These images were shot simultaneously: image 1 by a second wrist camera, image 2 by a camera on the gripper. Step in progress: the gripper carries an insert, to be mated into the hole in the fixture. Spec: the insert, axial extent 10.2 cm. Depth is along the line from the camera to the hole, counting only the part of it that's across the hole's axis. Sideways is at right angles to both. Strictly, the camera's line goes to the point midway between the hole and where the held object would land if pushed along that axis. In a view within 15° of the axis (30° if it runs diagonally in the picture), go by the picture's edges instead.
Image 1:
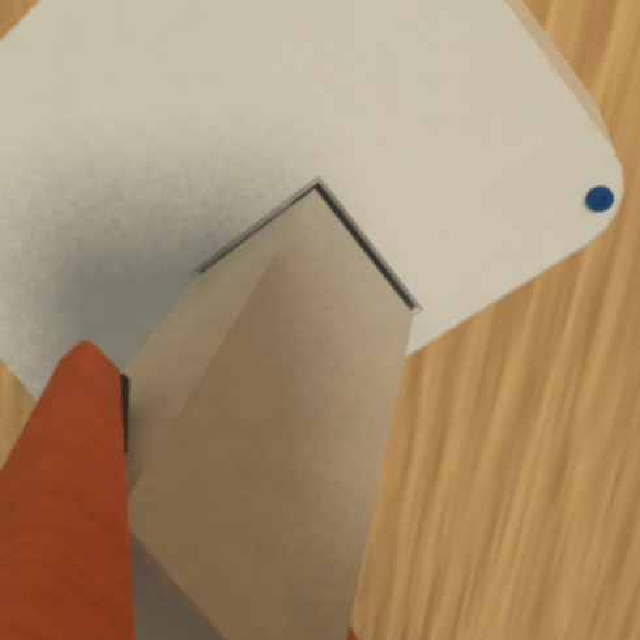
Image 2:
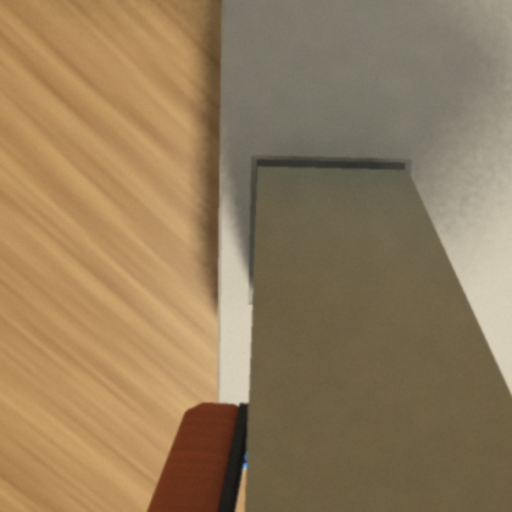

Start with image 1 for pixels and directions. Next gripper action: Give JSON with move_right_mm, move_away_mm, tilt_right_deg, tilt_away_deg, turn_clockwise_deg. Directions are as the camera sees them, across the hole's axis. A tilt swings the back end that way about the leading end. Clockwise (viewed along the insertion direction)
{"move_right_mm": 0.0, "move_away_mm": 0.1, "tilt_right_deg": 0, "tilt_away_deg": 0, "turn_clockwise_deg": 0}
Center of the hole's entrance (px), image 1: (303, 291)
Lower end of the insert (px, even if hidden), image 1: (301, 295)
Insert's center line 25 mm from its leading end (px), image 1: (273, 352)
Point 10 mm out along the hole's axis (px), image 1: (293, 311)
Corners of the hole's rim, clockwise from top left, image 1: (197, 274), (317, 183), (415, 309), (291, 389)
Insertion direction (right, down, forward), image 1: [0.30, -0.40, 0.87]
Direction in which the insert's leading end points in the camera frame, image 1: [0.29, -0.41, 0.86]
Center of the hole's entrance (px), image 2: (329, 232)
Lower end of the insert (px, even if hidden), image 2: (330, 237)
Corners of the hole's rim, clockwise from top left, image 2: (256, 160), (406, 164), (397, 300), (253, 300)
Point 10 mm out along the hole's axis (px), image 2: (333, 252)
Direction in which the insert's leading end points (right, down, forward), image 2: [-0.14, -0.28, 0.95]
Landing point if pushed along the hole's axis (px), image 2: (329, 233)
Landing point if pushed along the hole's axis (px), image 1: (303, 290)
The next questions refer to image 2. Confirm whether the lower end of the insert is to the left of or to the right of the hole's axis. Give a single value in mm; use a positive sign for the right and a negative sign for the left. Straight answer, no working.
0.0
